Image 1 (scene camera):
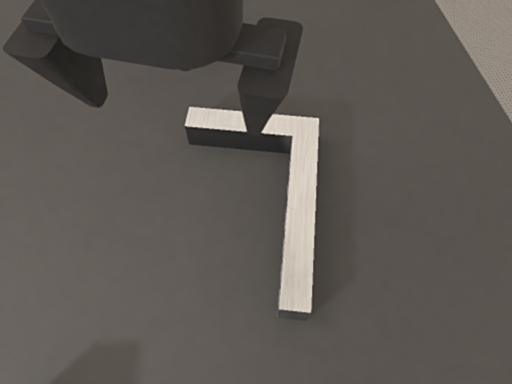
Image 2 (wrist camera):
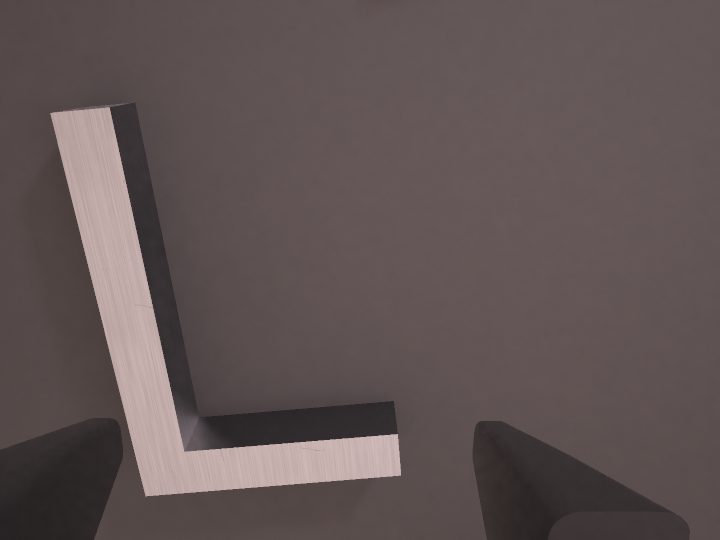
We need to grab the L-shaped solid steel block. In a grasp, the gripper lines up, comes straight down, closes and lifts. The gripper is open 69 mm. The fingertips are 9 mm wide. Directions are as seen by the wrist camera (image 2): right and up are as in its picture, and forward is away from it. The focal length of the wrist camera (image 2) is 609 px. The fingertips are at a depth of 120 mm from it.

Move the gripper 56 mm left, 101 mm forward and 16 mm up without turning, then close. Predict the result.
It's held firmly, and lifts cleanly.

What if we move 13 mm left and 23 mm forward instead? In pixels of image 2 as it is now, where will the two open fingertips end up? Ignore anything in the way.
(103, 411) and (398, 413)
